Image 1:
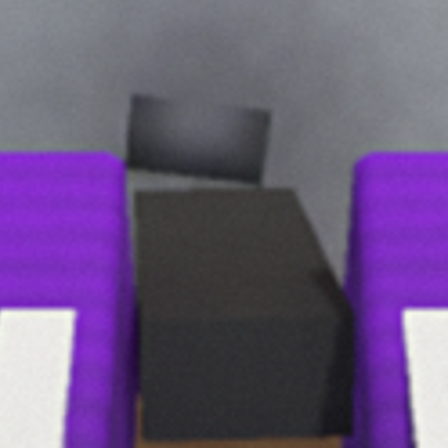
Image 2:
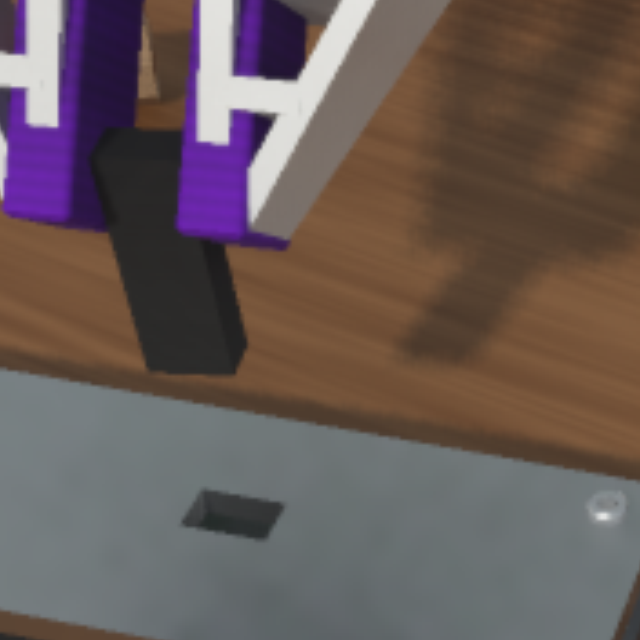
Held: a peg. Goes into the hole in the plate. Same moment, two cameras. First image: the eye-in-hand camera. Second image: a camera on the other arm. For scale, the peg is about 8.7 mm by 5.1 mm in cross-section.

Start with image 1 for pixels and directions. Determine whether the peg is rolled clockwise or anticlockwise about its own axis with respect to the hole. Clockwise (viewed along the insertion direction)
anticlockwise
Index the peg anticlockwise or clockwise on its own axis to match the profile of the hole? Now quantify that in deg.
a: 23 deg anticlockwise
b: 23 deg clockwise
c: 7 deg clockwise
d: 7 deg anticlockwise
c
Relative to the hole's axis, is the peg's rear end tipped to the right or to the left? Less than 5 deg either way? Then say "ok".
ok
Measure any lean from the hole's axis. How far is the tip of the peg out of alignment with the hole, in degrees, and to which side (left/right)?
3 degrees, left
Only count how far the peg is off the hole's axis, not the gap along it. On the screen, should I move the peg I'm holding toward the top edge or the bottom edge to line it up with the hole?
top
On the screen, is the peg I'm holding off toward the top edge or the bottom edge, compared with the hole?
bottom
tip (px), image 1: [213, 233]
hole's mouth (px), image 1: [196, 145]
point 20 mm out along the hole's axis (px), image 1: [193, 210]
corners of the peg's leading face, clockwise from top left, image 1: [134, 189], [292, 187], [292, 277], [135, 280]
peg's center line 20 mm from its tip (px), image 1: [240, 343]
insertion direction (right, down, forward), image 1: [-0.02, -0.14, 0.99]
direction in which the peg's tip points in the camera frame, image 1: [-0.07, -0.15, 0.99]
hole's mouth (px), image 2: [233, 514]
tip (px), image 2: [198, 358]
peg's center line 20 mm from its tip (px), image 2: [154, 188]
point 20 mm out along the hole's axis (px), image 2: [205, 366]
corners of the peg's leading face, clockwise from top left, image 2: [163, 340], [248, 344], [234, 376], [147, 372]
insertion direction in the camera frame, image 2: [-0.04, 0.71, 0.70]
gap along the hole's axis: 19.7 mm
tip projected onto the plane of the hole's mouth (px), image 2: [226, 504]
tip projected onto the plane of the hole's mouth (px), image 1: [213, 165]
